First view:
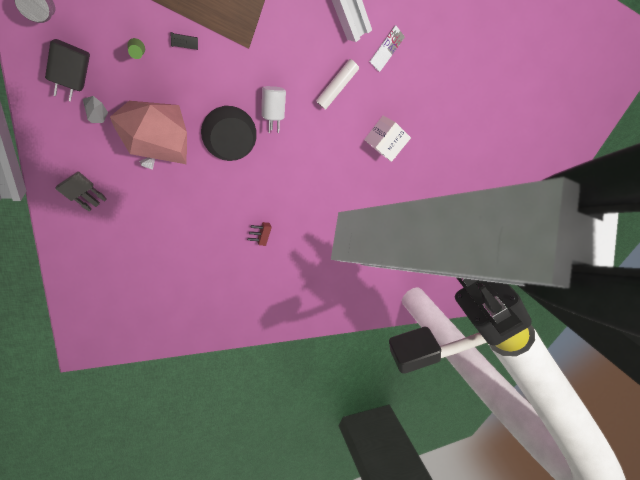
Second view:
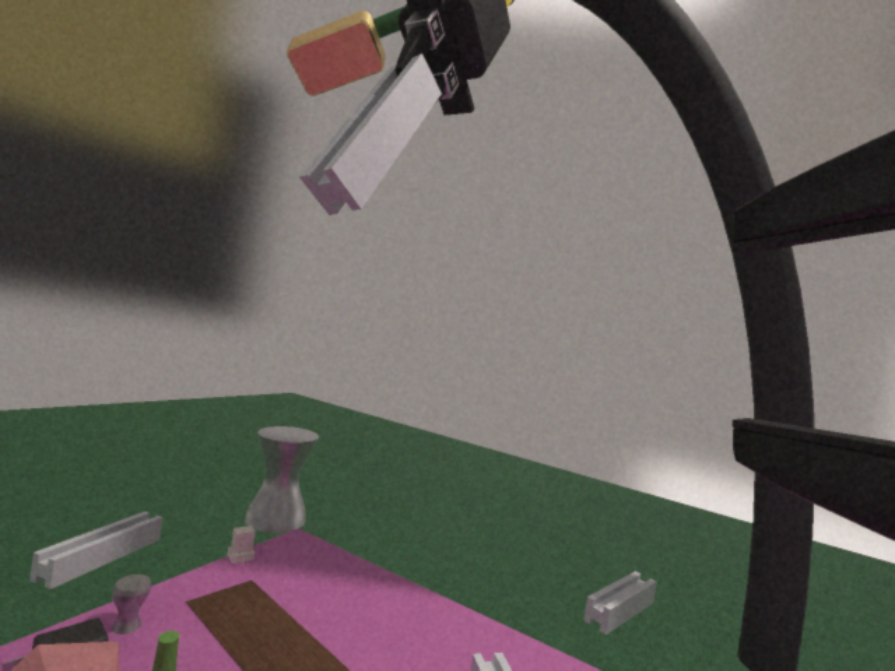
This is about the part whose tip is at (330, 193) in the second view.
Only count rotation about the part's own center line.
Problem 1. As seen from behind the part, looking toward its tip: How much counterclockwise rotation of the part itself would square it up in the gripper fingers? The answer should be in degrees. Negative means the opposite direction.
10
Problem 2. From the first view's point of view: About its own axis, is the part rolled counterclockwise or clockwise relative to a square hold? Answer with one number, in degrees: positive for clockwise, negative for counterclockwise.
10
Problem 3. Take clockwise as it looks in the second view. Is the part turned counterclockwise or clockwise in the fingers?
Counterclockwise
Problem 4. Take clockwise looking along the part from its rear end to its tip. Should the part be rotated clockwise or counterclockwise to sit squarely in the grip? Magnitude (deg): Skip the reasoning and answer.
Counterclockwise, 10 deg
